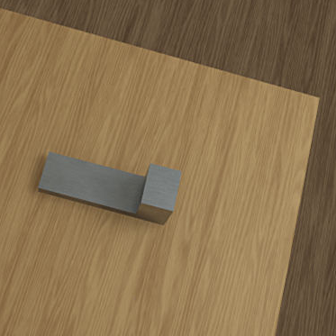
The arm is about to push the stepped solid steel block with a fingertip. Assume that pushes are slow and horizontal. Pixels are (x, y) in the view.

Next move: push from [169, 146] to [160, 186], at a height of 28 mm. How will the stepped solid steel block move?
It slides, and turns clockwise by about 15° (seen from above).
